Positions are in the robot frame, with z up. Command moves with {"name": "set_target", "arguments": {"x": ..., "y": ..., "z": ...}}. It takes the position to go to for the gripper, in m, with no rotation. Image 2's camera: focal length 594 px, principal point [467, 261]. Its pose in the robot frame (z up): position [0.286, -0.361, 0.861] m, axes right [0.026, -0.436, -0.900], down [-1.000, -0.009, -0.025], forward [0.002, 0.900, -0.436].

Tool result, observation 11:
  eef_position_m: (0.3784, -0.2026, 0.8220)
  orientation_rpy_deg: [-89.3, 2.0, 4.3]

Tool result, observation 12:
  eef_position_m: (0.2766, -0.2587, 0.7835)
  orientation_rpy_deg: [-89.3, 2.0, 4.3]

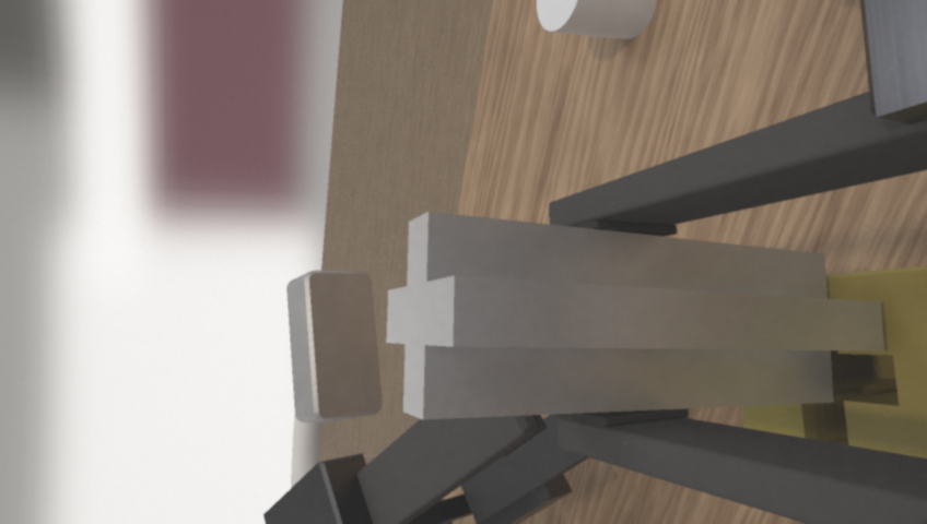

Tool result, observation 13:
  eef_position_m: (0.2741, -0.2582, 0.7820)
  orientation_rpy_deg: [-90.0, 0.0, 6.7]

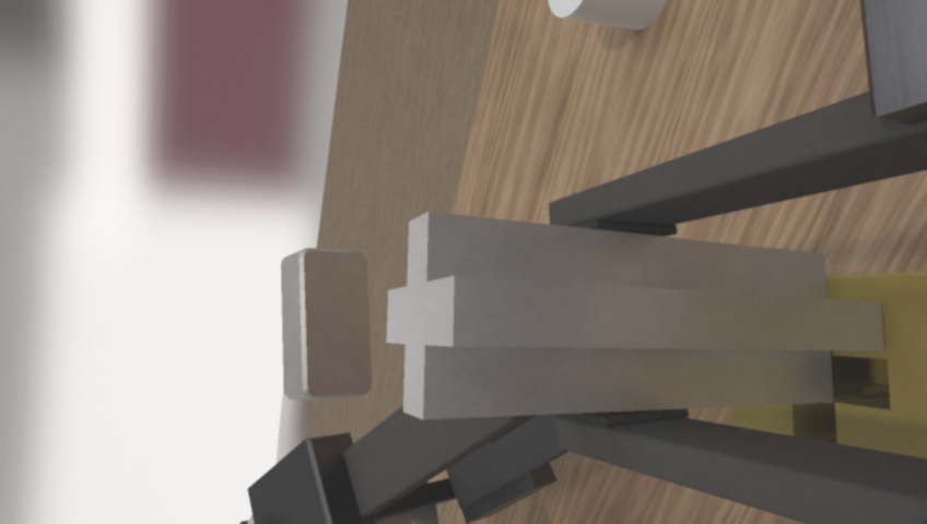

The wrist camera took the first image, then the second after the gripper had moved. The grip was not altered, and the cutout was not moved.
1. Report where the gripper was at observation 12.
(0.2766, -0.2587, 0.7835)
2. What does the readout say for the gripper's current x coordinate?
0.2741
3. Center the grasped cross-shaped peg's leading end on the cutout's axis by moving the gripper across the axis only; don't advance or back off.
{"name": "set_target", "arguments": {"x": 0.2626, "y": -0.2585, "z": 0.7820}}
